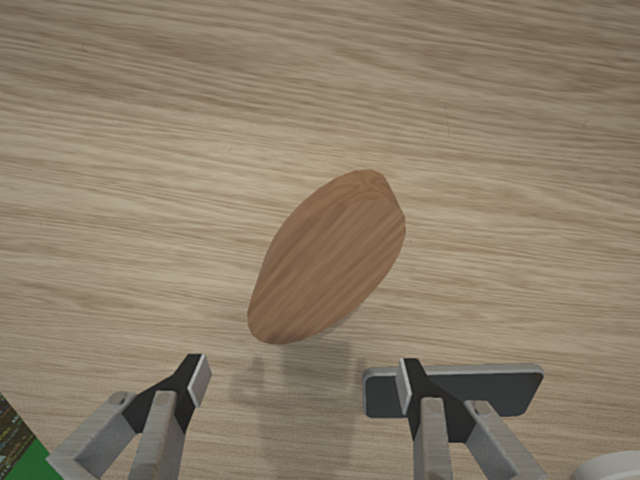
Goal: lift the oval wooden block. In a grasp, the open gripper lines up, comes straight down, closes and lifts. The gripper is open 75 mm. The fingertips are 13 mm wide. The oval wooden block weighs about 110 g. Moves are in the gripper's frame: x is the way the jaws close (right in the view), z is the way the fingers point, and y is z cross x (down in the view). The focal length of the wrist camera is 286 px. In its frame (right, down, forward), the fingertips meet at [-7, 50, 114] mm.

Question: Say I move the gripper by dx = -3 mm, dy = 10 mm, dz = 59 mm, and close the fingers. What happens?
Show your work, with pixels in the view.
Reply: Open fingertips: [243, 285] and [370, 287]
Their height above the table: 25 mm
Way in: clear.
The fingers overlap it by 16 mm from their tips.
Width at the pads: 64 mm
Once gripped, the pads press on it about 10° from head-on.
Weight: about 110 g
Center of mass: [318, 261], 17 mm horizontally from the middle of where it's gripped
The pads can hold that.
Answer: It's held firmly, and lifts cleanly.

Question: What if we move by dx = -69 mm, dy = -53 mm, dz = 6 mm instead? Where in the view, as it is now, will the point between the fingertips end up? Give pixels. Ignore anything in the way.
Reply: [86, 242]

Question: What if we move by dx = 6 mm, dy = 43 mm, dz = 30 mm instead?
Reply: [321, 364]
